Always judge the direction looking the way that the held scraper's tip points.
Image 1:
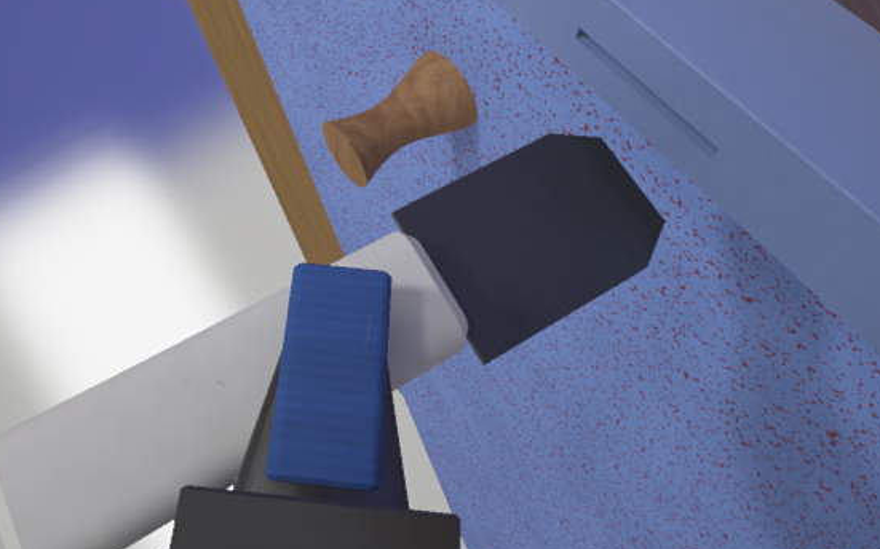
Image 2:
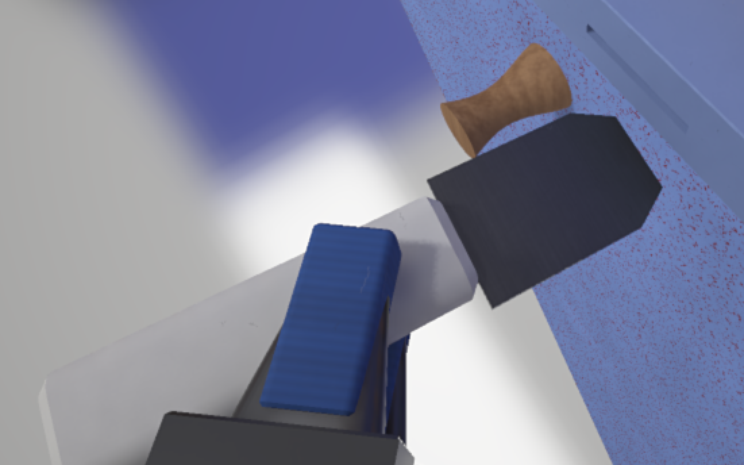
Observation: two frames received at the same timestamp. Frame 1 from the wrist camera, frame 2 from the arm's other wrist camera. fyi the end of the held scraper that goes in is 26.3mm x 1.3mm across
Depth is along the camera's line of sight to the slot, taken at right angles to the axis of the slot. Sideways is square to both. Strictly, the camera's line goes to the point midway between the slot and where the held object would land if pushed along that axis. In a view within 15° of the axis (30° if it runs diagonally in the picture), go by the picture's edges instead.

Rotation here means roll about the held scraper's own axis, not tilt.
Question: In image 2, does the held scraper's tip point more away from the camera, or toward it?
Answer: away

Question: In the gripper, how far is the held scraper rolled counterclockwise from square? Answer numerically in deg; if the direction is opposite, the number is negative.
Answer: -7
